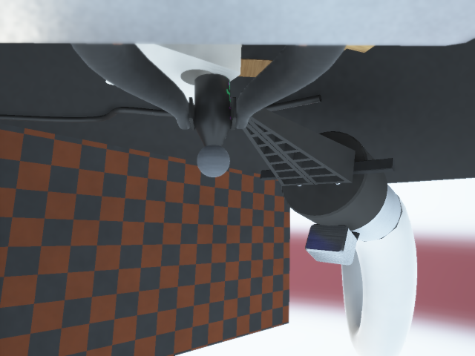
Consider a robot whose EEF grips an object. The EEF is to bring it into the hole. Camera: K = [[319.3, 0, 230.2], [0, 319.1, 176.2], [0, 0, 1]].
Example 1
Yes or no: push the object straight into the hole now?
No. Swing the object's back end 3.6° left, pivoting on its leading end. Shift the object 6.8 mm left and 0.8 mm away from the camera. Then guide it straight in.
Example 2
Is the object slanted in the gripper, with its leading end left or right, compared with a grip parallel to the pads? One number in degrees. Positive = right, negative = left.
0.0
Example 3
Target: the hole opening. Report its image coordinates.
(199, 78)
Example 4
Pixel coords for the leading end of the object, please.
(212, 80)
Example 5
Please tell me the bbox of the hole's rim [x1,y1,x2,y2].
[180, 69, 217, 86]
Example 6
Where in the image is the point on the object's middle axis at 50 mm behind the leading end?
(213, 175)
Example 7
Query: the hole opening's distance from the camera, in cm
17.7 cm
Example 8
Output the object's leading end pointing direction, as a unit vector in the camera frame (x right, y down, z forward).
[-0.02, -0.99, 0.12]
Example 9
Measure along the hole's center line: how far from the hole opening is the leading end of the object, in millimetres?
1.3 mm
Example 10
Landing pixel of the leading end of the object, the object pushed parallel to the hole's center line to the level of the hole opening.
(212, 78)
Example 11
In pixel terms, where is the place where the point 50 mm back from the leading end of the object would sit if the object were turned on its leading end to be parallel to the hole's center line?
(207, 174)
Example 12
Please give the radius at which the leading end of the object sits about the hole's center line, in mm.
6.9 mm
